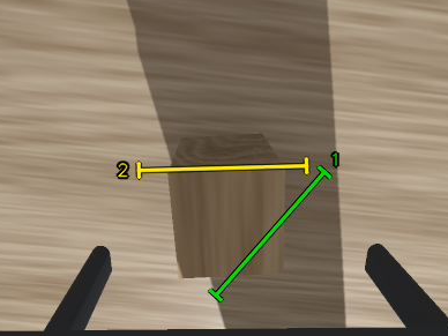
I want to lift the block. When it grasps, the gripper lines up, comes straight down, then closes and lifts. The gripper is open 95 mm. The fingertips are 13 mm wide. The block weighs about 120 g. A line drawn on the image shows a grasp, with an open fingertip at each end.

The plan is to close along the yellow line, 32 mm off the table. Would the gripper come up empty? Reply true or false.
false
